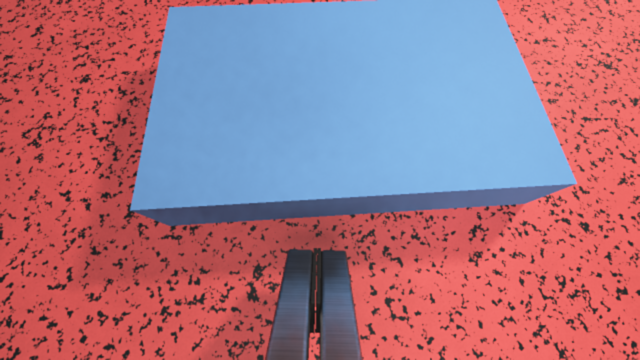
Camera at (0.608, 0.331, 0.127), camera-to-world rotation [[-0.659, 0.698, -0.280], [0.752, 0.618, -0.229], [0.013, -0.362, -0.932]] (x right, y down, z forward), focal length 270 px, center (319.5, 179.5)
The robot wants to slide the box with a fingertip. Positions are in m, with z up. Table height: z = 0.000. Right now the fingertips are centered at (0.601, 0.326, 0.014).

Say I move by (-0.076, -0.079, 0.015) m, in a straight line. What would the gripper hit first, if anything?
The box

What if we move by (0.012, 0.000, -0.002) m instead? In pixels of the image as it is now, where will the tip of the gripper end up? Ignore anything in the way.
(296, 284)

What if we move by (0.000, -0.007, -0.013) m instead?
(304, 251)
